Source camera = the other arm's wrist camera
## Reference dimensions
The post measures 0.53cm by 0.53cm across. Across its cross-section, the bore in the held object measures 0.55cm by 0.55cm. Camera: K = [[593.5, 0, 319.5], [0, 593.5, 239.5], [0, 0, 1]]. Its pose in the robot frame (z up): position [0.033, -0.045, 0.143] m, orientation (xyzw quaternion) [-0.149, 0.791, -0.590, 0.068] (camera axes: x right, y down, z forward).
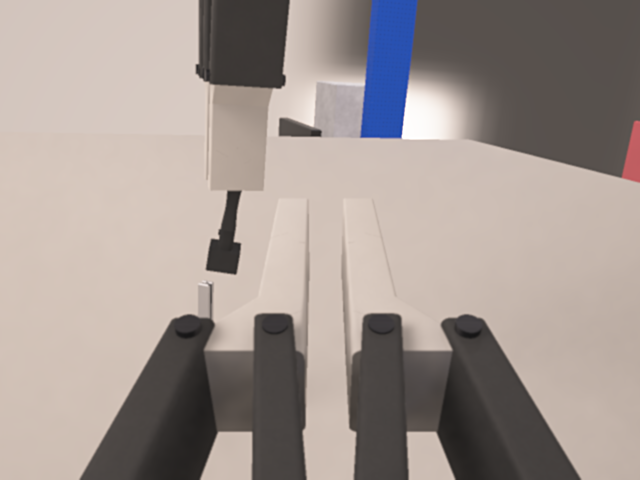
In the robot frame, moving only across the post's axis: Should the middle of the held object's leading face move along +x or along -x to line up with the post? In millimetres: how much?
+x, 5.6 mm

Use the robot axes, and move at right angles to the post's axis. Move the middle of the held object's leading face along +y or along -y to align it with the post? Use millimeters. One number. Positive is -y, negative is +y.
-4.7

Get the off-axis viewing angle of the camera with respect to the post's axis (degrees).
68°

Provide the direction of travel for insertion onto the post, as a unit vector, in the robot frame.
[0.00, 0.00, -1.00]

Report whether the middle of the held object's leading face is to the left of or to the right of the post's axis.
Right

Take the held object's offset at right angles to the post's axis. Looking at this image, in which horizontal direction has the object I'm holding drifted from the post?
To the right.

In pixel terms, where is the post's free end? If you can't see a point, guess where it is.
(206,282)

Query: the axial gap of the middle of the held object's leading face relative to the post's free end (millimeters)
7.2 mm

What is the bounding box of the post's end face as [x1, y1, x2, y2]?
[200, 280, 211, 284]

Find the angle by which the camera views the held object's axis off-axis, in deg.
65°

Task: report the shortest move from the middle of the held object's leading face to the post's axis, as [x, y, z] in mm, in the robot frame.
[5.6, 4.7, 0.0]

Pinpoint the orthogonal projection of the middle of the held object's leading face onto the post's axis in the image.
(206,267)

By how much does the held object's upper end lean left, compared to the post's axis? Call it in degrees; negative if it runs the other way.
-7

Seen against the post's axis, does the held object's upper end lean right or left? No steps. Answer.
Right

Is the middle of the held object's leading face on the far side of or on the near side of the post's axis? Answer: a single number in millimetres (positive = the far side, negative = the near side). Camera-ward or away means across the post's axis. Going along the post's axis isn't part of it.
1.5

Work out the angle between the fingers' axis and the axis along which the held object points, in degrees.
8°

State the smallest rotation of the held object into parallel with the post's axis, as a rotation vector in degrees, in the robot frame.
[1, 9, 0]

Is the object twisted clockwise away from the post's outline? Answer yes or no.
No

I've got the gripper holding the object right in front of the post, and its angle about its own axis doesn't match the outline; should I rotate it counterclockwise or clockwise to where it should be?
Rotate it 24° clockwise.

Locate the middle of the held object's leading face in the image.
(222,266)

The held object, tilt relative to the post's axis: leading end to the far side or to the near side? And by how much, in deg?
Far side, 5°

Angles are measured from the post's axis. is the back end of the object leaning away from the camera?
no

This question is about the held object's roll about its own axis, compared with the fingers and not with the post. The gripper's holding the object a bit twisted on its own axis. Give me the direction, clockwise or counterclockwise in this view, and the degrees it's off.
Clockwise, 9°

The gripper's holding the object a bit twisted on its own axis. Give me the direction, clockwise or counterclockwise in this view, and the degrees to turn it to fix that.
Counterclockwise, 9°

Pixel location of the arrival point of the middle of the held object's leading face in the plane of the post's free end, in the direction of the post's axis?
(221,281)
